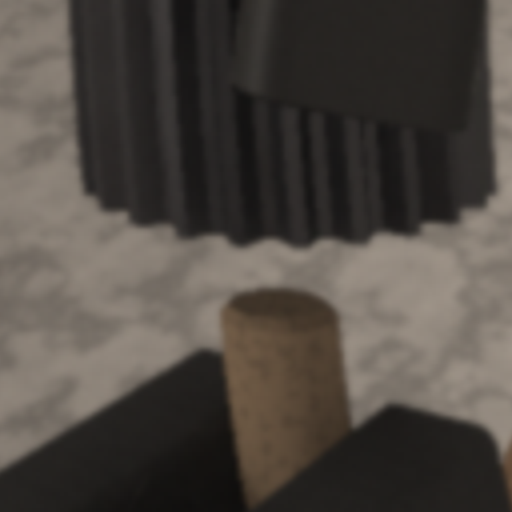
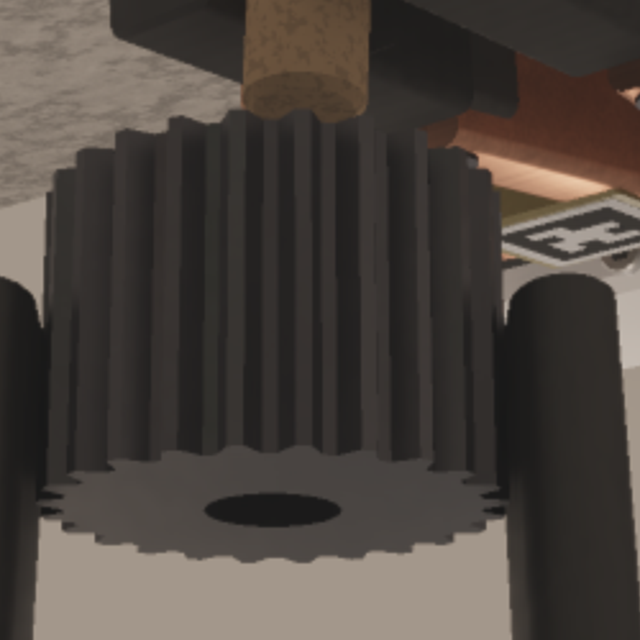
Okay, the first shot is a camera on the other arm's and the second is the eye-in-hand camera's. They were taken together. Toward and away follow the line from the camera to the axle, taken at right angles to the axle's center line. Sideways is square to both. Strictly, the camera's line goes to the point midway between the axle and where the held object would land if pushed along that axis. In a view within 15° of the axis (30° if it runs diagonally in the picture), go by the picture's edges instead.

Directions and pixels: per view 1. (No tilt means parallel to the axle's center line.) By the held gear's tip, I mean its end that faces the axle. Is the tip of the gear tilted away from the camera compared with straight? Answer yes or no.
yes
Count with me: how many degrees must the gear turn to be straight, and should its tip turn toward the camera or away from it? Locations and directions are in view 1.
2.5 degrees, toward the camera.
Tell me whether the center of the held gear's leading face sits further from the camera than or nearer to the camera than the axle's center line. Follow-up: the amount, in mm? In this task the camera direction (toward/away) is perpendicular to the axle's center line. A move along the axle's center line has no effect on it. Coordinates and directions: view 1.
1.9 mm further
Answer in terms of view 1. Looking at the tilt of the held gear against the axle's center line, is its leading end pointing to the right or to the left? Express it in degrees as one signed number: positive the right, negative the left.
+1.1
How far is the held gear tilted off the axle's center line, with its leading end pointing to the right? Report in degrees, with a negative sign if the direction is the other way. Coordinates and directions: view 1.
+1.1
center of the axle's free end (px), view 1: (277, 302)
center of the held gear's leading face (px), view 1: (288, 181)
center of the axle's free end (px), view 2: (304, 111)
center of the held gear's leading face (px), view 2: (273, 206)
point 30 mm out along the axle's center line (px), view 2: (285, 557)
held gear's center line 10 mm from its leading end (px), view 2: (273, 356)
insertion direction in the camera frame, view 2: [0.04, -0.95, 0.29]
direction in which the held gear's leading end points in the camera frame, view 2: [0.00, -0.96, 0.27]
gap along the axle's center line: 7.6 mm
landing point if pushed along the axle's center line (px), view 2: (278, 98)
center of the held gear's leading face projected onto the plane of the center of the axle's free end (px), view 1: (298, 294)
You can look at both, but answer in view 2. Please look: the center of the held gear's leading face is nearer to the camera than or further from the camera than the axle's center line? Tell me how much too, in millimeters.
1.7 mm nearer
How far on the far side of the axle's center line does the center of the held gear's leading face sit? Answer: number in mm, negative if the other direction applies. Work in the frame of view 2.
-1.7
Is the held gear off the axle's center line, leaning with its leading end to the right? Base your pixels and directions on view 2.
no
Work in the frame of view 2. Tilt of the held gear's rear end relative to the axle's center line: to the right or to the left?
right
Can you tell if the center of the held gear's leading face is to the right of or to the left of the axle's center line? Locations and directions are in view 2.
left
